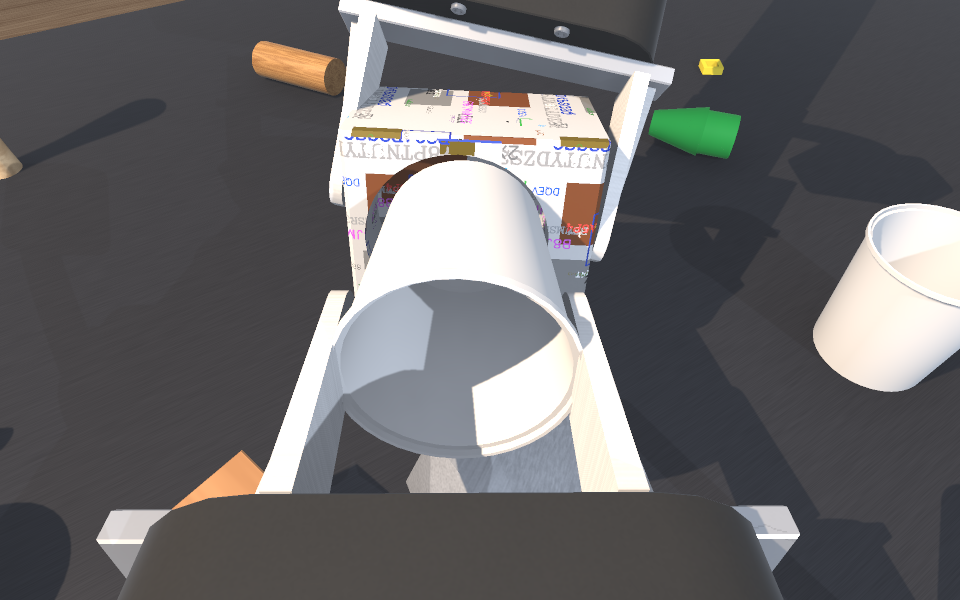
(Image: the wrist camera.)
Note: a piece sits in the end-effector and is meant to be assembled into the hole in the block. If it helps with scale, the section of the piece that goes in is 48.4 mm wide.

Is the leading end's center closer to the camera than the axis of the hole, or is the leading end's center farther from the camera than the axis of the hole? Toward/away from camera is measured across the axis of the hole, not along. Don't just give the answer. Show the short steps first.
Leading end at (463, 232), hole at (456, 243)
Gap along the axis ≈ 8.1 mm
Pushed straight in, it lands at (464, 220)
Its miss has a component of 23.3 px closer to the camera
Scale that way ≈ 2.68 px/mm
Offset = 23.3 / 2.68 = 8.7 mm
So: closer
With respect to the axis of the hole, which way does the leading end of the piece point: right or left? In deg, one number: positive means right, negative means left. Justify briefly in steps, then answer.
Leading end at (463, 232)
50 mm back along its center line: (458, 337)
If it were straight, that would be at (455, 328)
The difference has a component of 4.5 px right
At about 4.08 px/mm, that's 4.5 / 4.08 = 1.1 mm
Its back end leans asin(1.1 / 50) = 1° that way, so its leading end points left
So: -1
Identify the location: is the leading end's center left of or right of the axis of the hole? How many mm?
right, 1.8 mm
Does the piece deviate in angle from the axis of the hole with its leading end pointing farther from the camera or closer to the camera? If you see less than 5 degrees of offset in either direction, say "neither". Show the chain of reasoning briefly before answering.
If it were straight, the piece would be seen about 28° from end-on
It's seen about 31° from end-on
Its back end leans 31 - 28 = 3° farther from the camera, so its leading end points closer to the camera
So: neither
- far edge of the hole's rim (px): (450, 316)
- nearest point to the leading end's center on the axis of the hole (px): (455, 255)
